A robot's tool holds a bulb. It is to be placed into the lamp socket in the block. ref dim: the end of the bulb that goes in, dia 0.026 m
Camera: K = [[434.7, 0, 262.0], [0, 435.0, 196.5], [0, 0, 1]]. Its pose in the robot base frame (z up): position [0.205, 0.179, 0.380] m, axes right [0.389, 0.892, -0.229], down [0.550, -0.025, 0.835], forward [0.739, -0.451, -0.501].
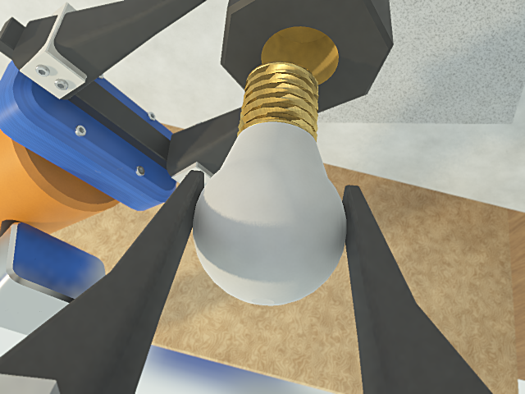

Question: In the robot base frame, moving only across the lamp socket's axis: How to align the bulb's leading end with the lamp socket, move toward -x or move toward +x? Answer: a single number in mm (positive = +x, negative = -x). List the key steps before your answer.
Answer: Move to the right ≈ 5.3 mm, along [0.41, 0.90, -0.14]
Move further from the camera ≈ -6.5 mm, along [0.91, -0.41, 0.02]
x: 5.3 × 0.41 + -6.5 × 0.91 = -3.7 mm
So: -3.7

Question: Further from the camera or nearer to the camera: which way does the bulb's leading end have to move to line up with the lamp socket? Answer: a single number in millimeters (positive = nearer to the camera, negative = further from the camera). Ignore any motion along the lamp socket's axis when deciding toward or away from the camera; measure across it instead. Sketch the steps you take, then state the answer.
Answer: Leading end at [281, 86], lamp socket at [299, 59]
Gap along the axis ≈ 6.6 mm
Pushed straight in, it lands at [283, 73]
Its miss has a component of 14.7 px further from the camera
Scale that way ≈ 2.26 px/mm
Offset = 14.7 / 2.26 = 6.5 mm
So: 6.5

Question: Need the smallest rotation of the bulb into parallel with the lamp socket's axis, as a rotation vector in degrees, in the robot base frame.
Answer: [-1, -3, 0]

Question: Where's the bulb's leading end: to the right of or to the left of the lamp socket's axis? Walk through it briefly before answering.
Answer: Leading end at [281, 86], lamp socket at [299, 59]
Gap along the axis ≈ 6.6 mm
Pushed straight in, it lands at [283, 73]
Its miss has a component of 15.2 px to the left
Scale that way ≈ 2.87 px/mm
Offset = 15.2 / 2.87 = 5.3 mm
So: Left

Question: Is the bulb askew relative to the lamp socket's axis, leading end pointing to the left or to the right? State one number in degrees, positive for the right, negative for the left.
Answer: 0

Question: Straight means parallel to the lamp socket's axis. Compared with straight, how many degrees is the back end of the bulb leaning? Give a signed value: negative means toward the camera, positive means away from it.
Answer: +3°

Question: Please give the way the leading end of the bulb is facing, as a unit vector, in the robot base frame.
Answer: [-0.09, -0.12, -0.99]
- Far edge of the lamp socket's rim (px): [296, 88]
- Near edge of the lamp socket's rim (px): [303, 26]
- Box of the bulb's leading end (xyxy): [248, 60, 315, 109]
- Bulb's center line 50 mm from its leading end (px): [270, 215]
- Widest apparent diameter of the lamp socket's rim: 77 px
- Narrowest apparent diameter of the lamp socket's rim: 62 px
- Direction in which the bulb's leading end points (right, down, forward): [0.09, -0.87, 0.48]
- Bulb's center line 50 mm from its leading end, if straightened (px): [269, 210]
